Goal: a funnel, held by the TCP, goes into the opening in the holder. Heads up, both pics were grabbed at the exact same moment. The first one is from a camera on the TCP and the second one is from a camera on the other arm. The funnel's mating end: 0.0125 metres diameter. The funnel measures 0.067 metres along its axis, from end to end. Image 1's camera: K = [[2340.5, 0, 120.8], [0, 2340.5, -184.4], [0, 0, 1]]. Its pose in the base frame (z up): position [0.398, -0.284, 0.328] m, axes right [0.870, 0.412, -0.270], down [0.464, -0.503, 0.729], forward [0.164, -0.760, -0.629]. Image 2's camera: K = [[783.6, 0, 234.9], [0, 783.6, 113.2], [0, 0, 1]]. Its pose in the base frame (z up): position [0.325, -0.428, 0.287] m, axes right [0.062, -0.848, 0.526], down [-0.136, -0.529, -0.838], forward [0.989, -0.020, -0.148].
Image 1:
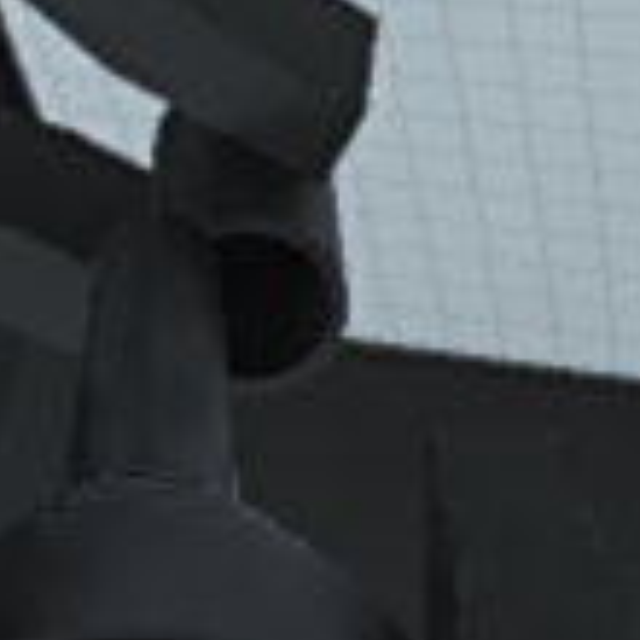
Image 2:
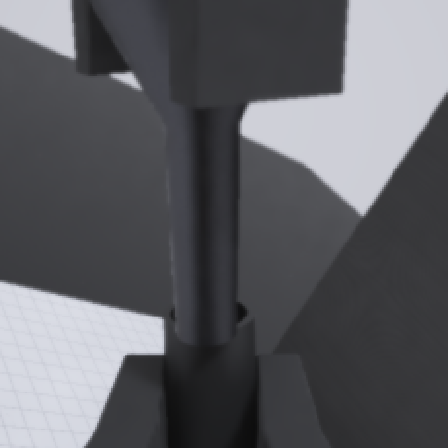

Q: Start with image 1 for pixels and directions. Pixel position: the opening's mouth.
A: (248, 307)

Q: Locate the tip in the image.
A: (156, 265)

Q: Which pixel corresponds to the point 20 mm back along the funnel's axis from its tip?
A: (153, 405)

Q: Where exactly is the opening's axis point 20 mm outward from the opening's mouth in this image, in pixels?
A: (255, 450)

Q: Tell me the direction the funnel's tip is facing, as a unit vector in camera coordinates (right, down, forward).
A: [0.03, -0.33, 0.94]

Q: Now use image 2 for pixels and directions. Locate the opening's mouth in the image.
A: (209, 312)

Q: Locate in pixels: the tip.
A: (206, 332)

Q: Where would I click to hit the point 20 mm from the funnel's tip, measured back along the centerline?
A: (203, 217)

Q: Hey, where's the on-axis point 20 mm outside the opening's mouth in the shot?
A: (206, 204)

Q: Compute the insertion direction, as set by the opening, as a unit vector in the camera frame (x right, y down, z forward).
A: [0.02, 0.99, 0.16]

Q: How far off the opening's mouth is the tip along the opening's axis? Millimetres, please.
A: 0.1 mm

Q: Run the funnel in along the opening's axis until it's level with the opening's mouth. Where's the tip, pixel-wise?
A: (206, 333)

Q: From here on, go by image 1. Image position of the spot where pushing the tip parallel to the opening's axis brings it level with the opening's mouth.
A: (156, 264)

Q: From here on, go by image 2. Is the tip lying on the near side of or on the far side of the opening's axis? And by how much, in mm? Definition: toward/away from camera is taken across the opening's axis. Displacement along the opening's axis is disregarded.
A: 8.4 mm to the near side

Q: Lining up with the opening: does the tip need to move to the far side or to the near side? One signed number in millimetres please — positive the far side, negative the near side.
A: 8.4

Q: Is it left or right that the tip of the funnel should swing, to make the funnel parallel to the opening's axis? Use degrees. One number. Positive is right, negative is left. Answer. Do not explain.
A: 0

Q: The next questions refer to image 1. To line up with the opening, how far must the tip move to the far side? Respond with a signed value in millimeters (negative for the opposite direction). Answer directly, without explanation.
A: 4.0

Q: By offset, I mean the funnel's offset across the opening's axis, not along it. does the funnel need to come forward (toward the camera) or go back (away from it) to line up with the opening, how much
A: back, 4.0 mm
